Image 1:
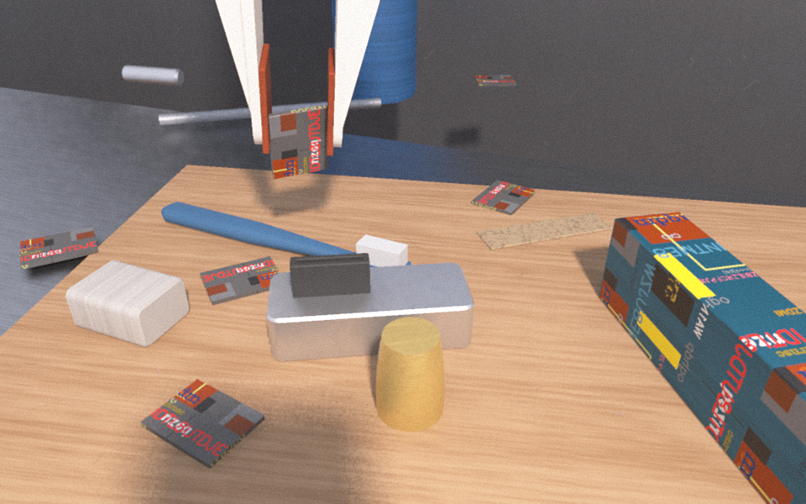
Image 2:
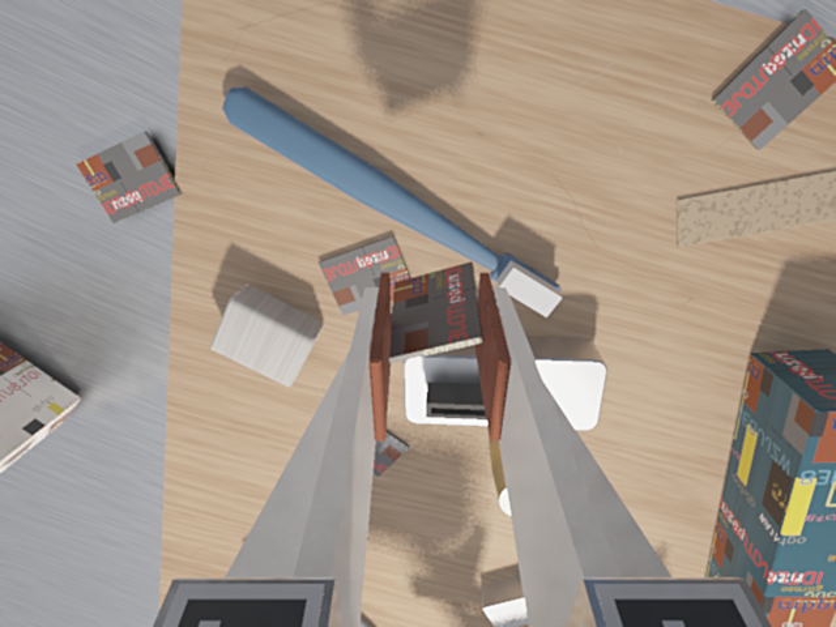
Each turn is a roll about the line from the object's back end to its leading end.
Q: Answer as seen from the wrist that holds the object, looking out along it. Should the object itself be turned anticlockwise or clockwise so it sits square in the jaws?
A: clockwise

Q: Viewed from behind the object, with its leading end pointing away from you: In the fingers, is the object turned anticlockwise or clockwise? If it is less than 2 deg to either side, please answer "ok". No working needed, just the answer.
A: anticlockwise

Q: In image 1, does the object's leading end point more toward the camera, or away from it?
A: away
